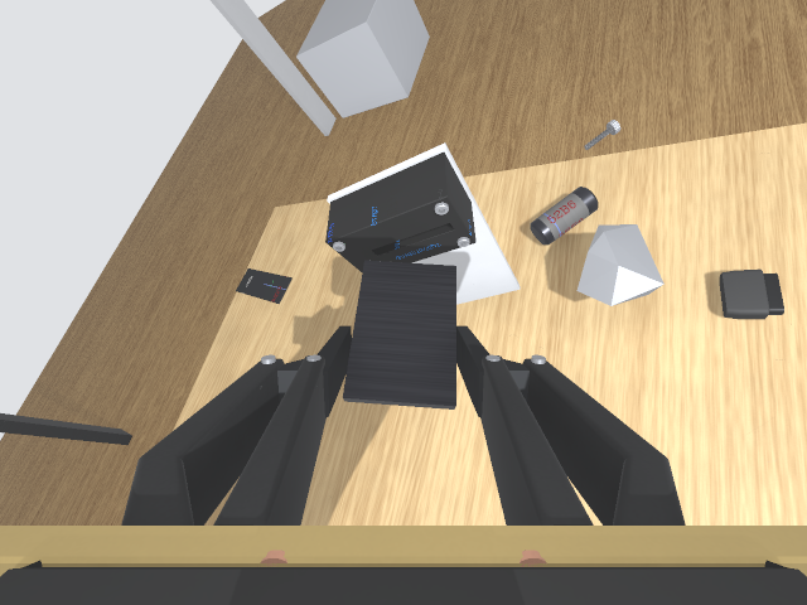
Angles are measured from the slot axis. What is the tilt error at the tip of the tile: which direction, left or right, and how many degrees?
Right, 4°
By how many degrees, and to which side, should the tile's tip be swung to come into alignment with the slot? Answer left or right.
4 degrees, left
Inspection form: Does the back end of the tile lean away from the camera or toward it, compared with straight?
The back end leans 2° toward the camera.
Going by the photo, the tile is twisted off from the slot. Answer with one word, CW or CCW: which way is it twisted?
CW
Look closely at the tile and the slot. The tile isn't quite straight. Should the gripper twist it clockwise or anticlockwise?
anticlockwise
